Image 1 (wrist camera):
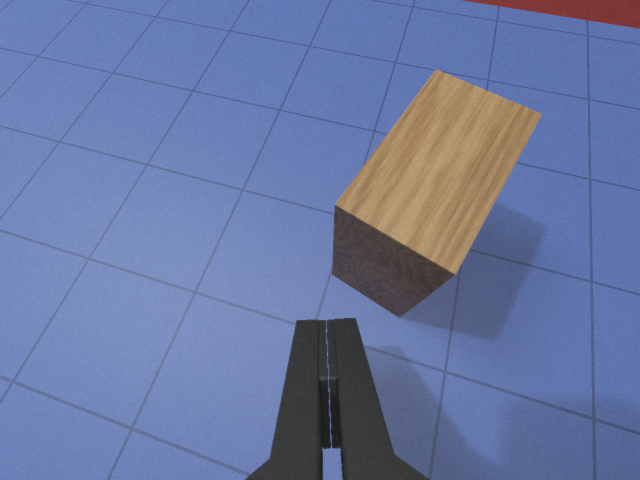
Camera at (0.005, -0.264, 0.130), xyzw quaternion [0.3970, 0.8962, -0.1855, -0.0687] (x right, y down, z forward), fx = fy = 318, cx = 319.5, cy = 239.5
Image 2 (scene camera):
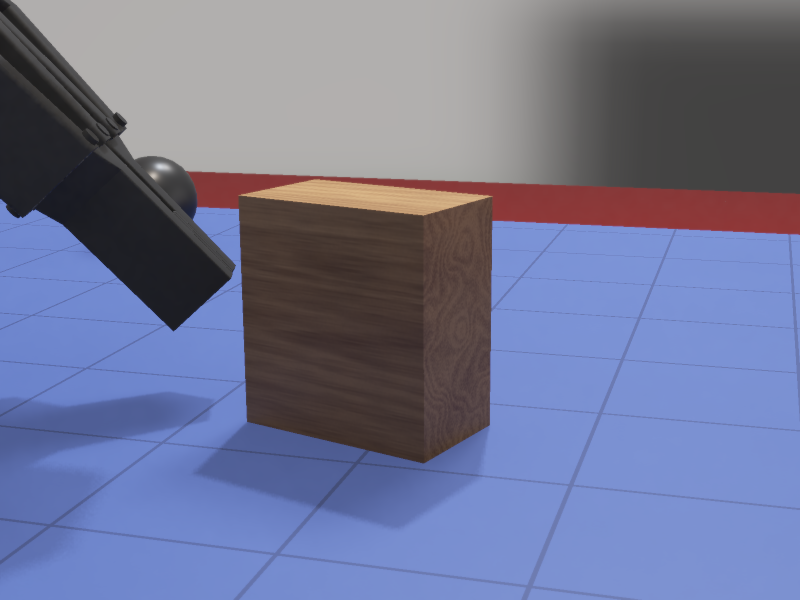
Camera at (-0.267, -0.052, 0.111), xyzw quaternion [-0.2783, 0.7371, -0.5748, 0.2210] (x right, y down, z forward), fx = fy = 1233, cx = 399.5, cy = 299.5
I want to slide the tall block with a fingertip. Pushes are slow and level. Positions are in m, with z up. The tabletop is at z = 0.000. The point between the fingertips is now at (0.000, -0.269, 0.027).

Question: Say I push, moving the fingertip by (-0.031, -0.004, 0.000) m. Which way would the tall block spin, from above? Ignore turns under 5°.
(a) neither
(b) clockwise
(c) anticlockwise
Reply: a

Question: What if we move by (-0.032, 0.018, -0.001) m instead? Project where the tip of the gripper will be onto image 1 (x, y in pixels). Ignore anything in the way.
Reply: (435, 312)

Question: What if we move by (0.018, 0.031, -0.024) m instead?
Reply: (360, 462)
